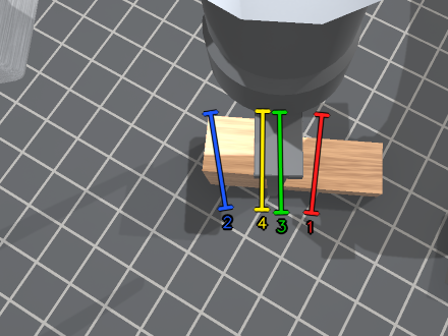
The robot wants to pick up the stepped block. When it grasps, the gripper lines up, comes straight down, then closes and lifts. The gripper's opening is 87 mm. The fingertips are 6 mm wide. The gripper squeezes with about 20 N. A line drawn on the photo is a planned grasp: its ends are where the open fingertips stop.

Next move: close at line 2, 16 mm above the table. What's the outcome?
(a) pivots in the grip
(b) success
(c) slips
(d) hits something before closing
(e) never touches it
b
